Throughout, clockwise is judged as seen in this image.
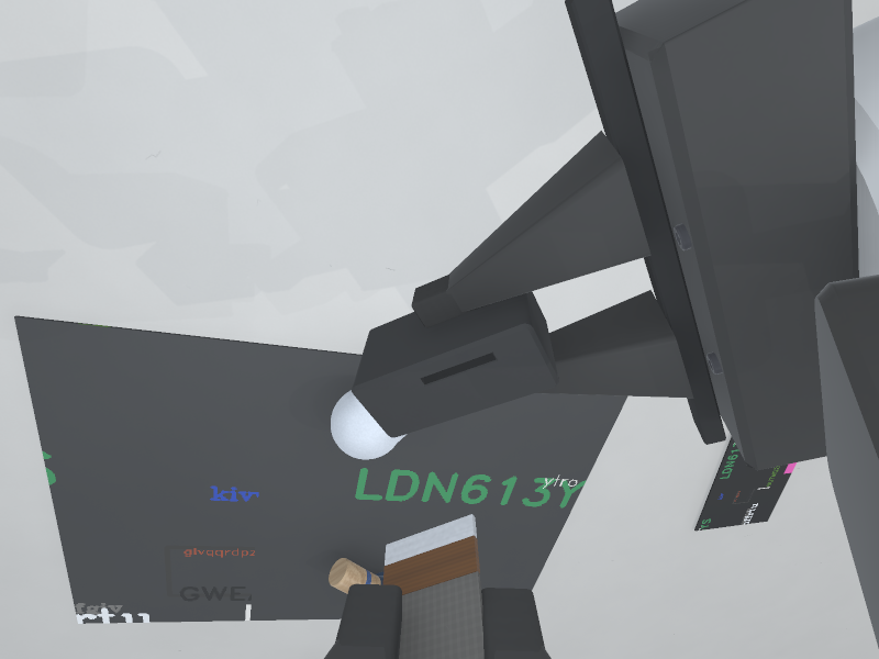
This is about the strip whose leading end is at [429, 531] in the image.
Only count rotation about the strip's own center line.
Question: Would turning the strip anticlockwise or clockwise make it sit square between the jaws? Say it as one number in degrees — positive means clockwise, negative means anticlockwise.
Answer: 30
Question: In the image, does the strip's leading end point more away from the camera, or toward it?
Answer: Away
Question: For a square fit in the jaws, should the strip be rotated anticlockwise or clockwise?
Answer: Clockwise
